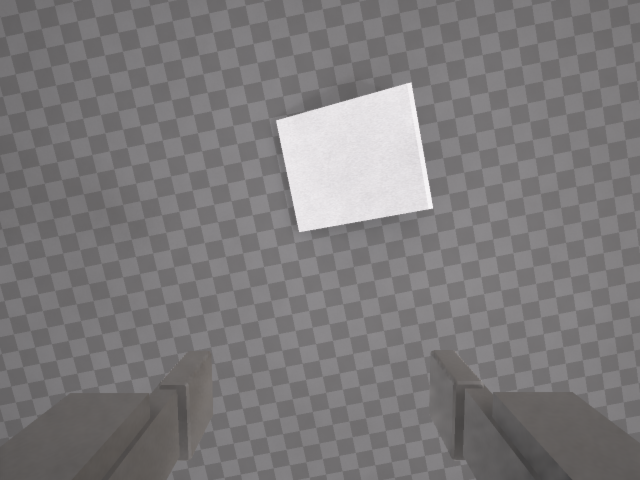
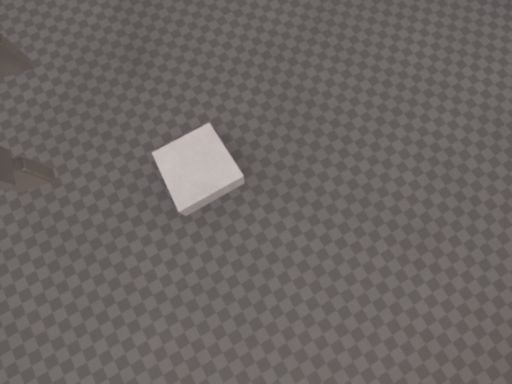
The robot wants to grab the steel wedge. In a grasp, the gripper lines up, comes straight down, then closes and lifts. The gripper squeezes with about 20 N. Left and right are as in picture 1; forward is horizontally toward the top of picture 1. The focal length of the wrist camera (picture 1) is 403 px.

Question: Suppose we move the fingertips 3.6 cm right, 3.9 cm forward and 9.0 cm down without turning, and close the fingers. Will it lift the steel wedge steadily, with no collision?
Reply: No

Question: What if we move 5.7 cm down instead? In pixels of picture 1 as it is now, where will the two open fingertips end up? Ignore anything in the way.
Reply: [250, 320] and [391, 319]

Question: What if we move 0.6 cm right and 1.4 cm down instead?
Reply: [243, 362] and [435, 362]

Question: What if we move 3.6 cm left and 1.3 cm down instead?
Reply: [106, 364] and [298, 363]

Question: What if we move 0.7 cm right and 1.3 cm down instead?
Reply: [248, 364] and [441, 363]

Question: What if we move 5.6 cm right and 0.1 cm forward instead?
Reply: [421, 379] and [637, 378]

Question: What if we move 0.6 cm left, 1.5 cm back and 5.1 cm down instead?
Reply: [233, 360] and [379, 360]

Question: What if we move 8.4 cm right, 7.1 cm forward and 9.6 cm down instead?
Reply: [433, 154] and [552, 154]

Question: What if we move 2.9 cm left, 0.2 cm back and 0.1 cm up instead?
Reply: [100, 391] and [319, 391]
